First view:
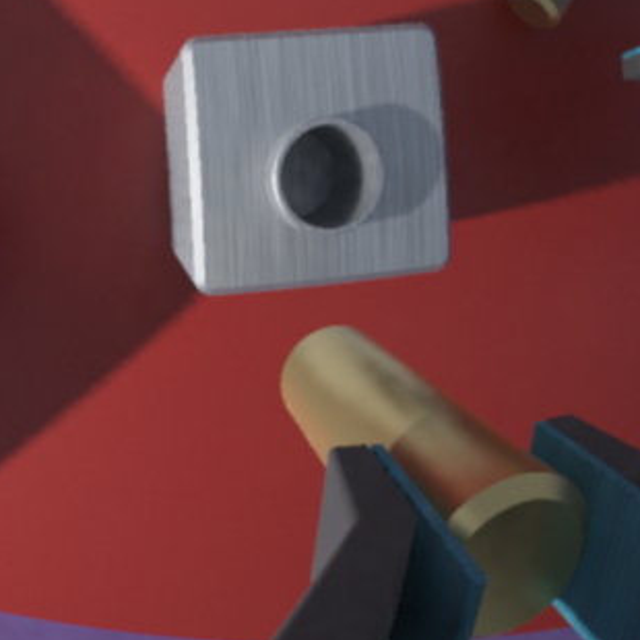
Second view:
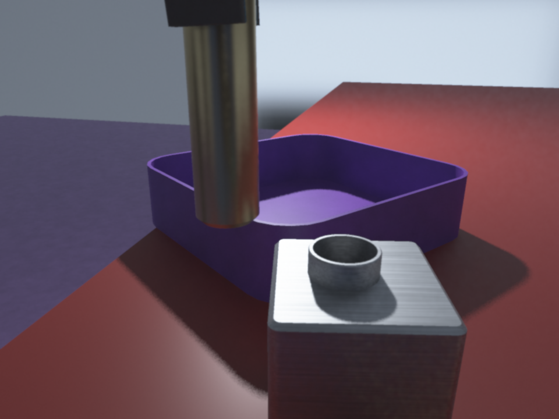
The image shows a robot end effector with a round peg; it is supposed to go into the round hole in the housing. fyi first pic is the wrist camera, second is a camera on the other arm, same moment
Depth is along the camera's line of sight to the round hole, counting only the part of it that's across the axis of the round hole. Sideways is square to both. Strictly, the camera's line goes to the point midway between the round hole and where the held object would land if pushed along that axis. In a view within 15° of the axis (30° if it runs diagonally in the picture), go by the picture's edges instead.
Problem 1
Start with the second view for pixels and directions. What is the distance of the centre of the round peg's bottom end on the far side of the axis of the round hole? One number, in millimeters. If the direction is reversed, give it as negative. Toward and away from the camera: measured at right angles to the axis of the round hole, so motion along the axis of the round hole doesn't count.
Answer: 4
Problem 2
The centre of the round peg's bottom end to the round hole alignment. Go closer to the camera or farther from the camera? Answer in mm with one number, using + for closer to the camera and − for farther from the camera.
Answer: 4
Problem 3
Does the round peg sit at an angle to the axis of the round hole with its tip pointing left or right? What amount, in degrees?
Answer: 0°
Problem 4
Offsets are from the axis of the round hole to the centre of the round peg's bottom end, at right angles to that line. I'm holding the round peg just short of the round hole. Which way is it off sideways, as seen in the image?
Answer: Left.
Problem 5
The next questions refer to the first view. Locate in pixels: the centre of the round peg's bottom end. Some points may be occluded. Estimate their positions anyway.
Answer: (331, 375)
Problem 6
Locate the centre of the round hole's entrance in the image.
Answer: (330, 176)
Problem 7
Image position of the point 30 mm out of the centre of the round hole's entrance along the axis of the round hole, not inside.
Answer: (383, 179)
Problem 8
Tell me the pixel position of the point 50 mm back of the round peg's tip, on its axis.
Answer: (430, 480)
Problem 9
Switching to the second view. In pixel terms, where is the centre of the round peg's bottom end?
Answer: (228, 218)
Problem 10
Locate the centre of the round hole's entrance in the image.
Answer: (344, 248)
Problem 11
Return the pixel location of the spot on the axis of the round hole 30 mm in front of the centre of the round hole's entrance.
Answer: (350, 154)
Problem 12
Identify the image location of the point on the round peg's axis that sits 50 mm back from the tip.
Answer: (220, 50)
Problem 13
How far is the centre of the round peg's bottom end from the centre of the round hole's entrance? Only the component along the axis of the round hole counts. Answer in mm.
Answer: 8 mm
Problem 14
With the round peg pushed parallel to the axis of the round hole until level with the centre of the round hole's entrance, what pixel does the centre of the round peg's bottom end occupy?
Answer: (229, 242)
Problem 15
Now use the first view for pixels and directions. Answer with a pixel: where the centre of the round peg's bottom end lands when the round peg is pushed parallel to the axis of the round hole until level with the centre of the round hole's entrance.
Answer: (320, 364)
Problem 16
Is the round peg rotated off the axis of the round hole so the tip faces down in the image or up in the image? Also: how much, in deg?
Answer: Up, 1°
